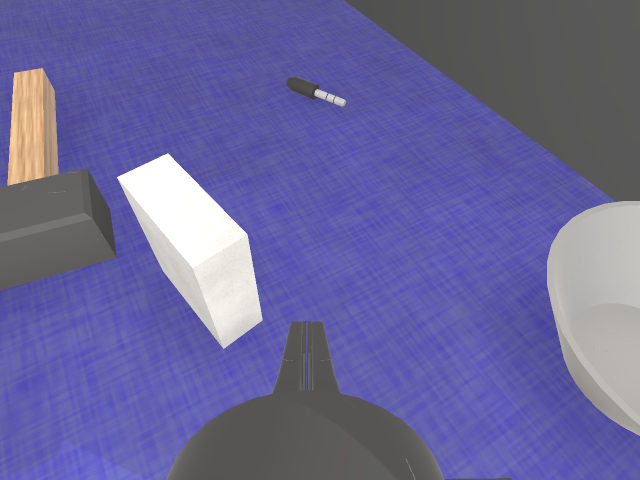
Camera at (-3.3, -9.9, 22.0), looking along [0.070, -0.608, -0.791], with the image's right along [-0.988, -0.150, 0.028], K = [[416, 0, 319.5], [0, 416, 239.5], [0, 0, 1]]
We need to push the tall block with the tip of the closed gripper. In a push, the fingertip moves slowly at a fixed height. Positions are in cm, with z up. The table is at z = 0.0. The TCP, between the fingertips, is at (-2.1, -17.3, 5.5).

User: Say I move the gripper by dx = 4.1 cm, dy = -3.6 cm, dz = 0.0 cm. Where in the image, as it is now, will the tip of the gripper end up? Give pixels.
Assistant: (235, 254)

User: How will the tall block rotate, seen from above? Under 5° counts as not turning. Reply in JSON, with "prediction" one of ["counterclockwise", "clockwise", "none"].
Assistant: {"prediction": "counterclockwise"}
